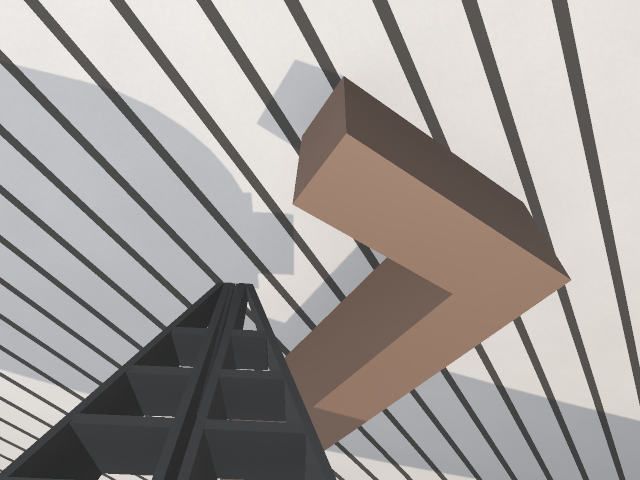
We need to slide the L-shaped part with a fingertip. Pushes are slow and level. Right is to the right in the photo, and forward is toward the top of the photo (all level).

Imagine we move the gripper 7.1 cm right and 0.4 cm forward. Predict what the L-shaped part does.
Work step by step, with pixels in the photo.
The push goes from (236, 291) to (522, 285).
In the photo, it goes mostly right.
The center of mass is at (356, 332).
The push's line passes above the center of mass.
Pushing right, above the center of mass, turns it clockwise.
Answer: It slides, and turns clockwise by about 25° (seen from above).
